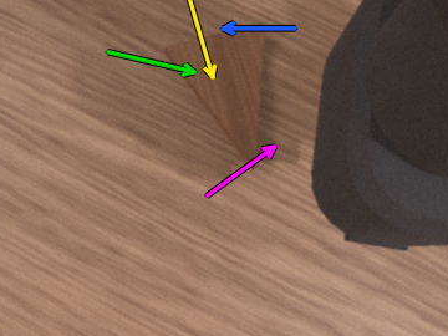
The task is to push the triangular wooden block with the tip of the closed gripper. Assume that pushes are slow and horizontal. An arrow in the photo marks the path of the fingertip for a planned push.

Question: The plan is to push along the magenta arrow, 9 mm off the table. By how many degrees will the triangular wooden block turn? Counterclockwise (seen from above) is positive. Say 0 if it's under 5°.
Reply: 27

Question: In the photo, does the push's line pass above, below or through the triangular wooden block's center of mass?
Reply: Below it

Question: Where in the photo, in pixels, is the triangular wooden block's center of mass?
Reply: [227, 80]

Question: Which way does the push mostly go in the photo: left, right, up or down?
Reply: right

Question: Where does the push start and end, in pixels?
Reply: From [207, 195] to [274, 147]
